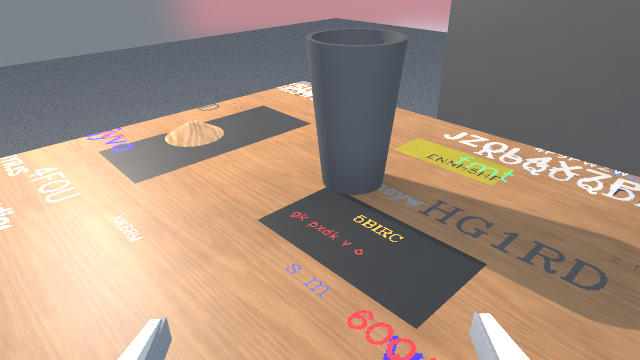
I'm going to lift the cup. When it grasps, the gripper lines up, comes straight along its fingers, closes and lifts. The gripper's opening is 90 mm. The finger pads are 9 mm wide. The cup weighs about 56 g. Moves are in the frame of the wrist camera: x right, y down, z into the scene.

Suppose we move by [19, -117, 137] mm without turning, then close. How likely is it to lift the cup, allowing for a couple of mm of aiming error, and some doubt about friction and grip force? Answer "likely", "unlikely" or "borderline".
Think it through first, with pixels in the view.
Open fingertips: [279, 63] and [423, 61]
Their height above the table: 87 mm
Way in: clear.
The fingers overlap it by 24 mm from their tips.
Width at the pads: 58 mm
Once gripped, the pads press on it about 10° from head-on.
Weight: about 56 g
Center of mass: [354, 115]
The pads can hold that.
Answer: likely

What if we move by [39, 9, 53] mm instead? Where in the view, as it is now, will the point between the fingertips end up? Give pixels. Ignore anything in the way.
[412, 304]

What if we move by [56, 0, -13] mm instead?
[529, 342]

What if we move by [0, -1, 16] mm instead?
[320, 305]
